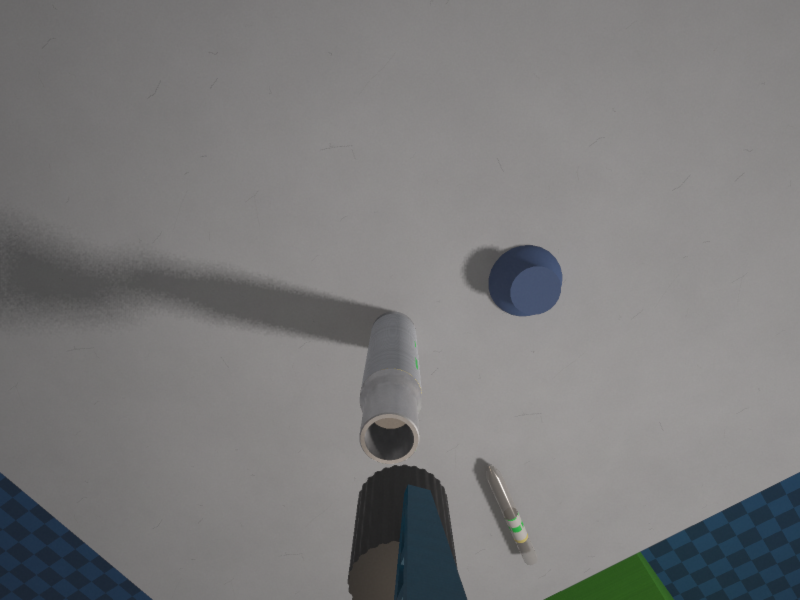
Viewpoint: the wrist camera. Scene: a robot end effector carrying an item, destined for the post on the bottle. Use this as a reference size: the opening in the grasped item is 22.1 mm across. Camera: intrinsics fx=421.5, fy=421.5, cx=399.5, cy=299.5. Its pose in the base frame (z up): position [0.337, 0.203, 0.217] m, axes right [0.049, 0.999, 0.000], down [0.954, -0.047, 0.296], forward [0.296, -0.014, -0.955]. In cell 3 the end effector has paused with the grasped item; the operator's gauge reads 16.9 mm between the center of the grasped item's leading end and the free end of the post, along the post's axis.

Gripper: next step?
Move the item 4.5 mm left and 10.0 mm towards the camera. Then guide it straight on.

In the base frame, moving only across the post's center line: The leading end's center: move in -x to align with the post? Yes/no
yes

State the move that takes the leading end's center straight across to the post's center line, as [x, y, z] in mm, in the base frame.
[-10.2, -3.9, 0.0]

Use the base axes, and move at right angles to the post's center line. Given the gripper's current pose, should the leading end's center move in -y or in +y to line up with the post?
-y

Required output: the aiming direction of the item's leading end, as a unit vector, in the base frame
[0.00, 0.00, -1.00]

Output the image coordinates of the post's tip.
(389, 439)

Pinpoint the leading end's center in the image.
(402, 502)

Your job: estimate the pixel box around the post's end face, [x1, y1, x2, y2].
[360, 414, 418, 463]

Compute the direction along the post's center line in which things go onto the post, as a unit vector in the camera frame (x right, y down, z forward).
[0.00, -0.30, 0.96]

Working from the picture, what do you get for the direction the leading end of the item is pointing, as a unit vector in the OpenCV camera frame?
[0.00, -0.30, 0.96]

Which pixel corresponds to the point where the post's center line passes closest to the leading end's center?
(388, 474)

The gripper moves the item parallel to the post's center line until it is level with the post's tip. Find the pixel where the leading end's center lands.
(402, 464)
